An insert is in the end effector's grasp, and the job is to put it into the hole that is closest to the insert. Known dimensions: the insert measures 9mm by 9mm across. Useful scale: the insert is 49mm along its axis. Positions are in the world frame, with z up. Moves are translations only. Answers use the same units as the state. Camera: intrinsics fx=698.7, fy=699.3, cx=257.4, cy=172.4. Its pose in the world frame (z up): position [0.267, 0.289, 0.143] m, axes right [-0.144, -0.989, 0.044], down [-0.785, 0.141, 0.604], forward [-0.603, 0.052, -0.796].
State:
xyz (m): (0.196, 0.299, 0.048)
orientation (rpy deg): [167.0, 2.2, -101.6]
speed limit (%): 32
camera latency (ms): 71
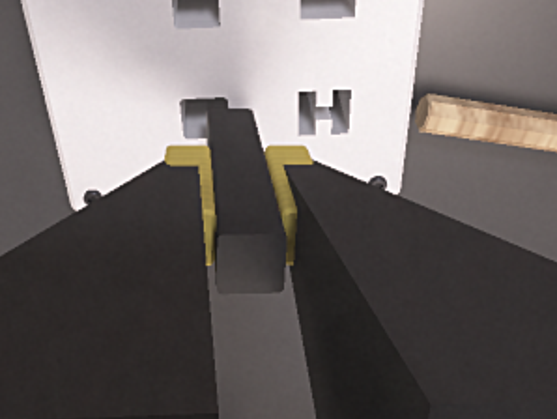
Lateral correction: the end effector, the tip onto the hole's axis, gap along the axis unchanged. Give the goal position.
(0.198, 0.304, 0.048)
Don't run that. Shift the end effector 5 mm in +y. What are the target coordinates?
(0.196, 0.304, 0.048)
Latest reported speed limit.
32%
